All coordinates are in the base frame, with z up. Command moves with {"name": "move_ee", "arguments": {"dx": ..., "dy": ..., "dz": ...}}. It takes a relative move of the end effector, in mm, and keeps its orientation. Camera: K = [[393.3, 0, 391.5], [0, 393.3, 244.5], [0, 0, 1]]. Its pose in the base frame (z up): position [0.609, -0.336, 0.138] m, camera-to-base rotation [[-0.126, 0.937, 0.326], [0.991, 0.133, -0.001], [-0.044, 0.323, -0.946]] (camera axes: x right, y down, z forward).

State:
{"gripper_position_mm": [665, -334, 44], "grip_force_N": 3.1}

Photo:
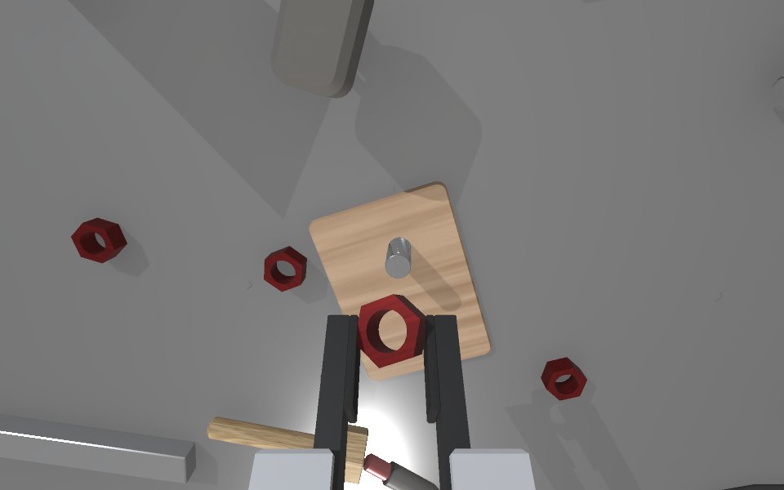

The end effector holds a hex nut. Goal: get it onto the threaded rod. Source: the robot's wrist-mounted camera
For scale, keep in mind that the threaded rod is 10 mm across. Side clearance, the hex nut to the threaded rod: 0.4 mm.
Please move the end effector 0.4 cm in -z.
{"name": "move_ee", "arguments": {"dx": 0, "dy": 0, "dz": -4}}

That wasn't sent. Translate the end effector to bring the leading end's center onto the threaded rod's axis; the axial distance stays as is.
{"name": "move_ee", "arguments": {"dx": -1, "dy": -1, "dz": 0}}
